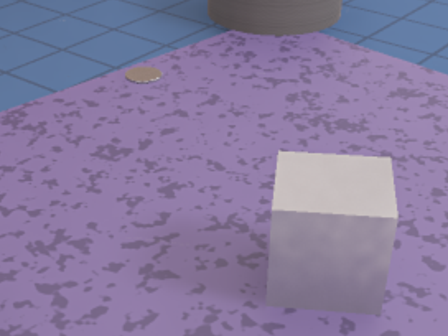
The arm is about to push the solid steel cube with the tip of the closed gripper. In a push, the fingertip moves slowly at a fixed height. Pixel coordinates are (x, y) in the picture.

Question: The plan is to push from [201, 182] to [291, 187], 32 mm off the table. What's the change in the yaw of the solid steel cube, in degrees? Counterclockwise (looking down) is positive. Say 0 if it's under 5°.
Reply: -16
